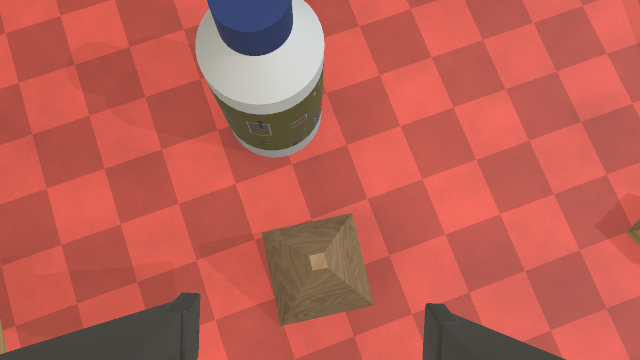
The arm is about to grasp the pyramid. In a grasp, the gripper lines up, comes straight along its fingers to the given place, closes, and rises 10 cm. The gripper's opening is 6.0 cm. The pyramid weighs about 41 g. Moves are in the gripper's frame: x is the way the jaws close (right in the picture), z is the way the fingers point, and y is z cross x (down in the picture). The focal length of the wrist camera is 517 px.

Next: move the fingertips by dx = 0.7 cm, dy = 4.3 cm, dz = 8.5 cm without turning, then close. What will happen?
The fingers miss it, and close on air.

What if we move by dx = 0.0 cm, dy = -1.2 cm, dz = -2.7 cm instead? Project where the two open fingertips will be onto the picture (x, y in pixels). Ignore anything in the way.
(172, 312) and (451, 324)

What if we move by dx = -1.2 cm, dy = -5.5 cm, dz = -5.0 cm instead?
(64, 95) and (428, 111)

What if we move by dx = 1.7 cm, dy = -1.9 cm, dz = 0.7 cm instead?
(268, 251) and (482, 260)

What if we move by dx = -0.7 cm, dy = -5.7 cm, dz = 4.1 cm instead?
(212, 119) and (388, 126)
